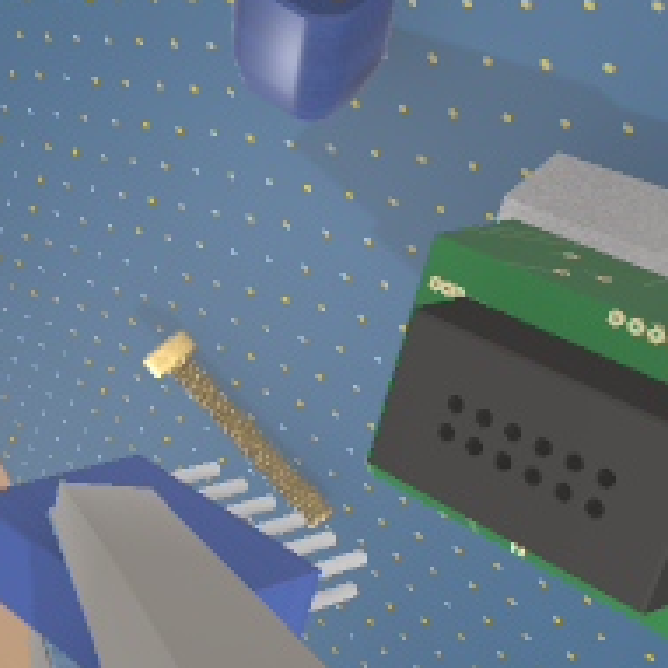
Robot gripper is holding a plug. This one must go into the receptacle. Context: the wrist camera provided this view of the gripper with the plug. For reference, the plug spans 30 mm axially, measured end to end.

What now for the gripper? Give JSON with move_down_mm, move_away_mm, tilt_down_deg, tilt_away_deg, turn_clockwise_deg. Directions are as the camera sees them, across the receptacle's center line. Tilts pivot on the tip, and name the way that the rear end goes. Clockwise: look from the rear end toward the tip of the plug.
{"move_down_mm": -0.1, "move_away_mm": -0.2, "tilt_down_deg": 0, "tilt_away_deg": 0, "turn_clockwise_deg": 0}

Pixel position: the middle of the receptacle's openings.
(521,454)

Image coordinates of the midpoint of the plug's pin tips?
(280,526)

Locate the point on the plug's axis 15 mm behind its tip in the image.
(166,560)

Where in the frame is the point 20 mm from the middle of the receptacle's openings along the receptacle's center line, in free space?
(397,491)

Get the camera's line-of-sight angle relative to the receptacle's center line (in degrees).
35

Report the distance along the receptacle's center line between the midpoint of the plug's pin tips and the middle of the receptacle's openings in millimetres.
36.7 mm

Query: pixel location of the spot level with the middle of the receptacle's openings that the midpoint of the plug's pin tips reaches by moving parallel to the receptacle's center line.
(519,455)
